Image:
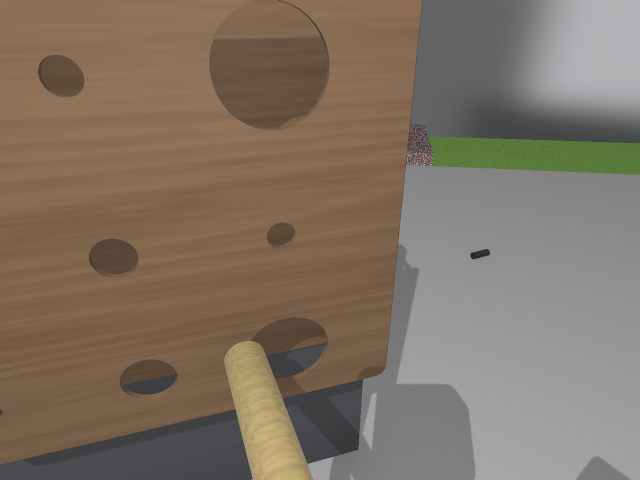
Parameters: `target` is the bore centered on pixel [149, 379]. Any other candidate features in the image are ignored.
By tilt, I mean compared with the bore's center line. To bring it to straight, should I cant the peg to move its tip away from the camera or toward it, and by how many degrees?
Tip toward the camera, 2°
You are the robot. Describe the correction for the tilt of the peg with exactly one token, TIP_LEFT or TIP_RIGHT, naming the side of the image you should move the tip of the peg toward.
TIP_RIGHT
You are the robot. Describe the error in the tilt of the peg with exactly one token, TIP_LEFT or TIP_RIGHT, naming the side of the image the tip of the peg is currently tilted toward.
TIP_LEFT
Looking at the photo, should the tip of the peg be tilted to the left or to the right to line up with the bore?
To the right.
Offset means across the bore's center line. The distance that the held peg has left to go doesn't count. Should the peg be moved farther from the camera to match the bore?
Yes
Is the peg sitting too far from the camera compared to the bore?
No
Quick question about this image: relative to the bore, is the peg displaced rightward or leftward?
It's displaced rightward.
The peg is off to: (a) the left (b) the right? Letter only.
b
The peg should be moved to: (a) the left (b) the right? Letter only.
a
